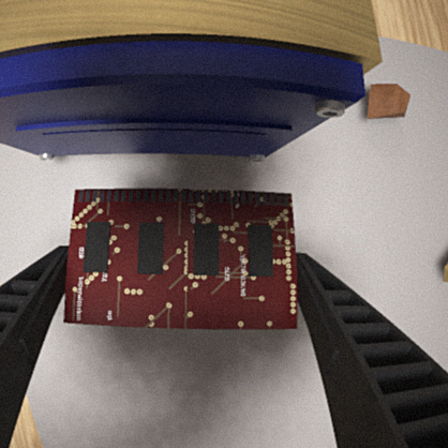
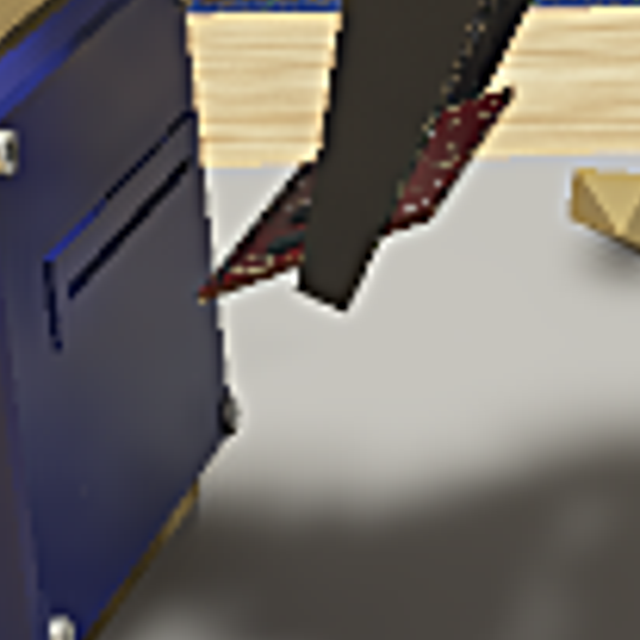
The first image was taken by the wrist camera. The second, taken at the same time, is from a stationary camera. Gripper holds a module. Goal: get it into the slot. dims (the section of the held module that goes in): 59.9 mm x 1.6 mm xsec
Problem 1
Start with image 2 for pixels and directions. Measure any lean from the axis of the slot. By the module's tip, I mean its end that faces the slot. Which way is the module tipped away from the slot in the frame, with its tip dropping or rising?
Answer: dropping
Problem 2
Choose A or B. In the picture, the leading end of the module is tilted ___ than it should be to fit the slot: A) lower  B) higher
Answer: A
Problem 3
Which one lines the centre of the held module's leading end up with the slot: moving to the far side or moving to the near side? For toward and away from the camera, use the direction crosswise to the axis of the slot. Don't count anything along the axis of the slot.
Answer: Near side
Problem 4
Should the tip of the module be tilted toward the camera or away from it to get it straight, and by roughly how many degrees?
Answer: Toward the camera, 6°
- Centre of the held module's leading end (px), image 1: (183, 189)
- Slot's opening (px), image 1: (150, 129)
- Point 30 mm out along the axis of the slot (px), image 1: (148, 242)
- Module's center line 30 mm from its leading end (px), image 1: (181, 302)
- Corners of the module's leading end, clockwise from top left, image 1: (78, 188), (288, 192), (286, 194), (79, 190)
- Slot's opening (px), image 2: (131, 225)
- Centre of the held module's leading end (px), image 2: (252, 230)
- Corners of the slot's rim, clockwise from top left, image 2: (187, 155), (189, 170), (69, 301), (68, 285)
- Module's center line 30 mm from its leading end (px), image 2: (433, 164)
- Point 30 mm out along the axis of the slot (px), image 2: (329, 226)
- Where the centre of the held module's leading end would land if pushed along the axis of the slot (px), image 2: (151, 229)
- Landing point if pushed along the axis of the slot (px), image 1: (184, 132)
